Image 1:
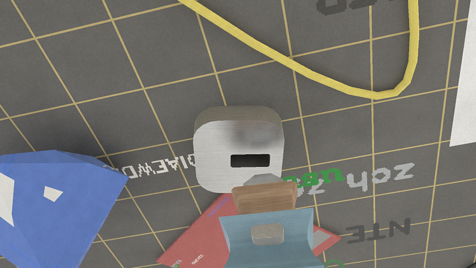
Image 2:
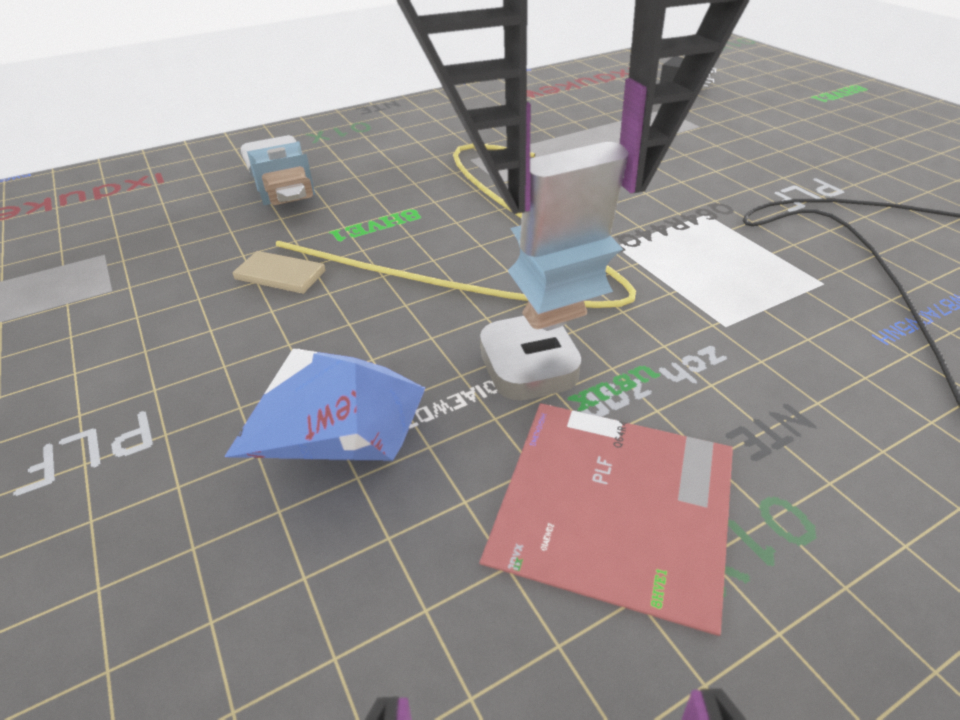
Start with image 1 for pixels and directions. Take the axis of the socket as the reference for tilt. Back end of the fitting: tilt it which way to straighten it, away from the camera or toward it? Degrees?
Toward the camera, 7°
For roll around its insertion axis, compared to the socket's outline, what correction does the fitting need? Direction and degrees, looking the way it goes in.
Clockwise 8°
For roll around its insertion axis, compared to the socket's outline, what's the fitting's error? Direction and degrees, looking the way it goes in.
Counterclockwise 8°
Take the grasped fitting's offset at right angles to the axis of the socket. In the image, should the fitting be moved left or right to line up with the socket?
Left
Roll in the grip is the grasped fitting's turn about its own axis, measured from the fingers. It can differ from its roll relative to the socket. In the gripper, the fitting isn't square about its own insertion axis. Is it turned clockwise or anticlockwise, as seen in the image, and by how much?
anticlockwise, 7°
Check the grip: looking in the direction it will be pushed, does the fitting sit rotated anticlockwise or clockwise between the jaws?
It sits rotated anticlockwise between the jaws.
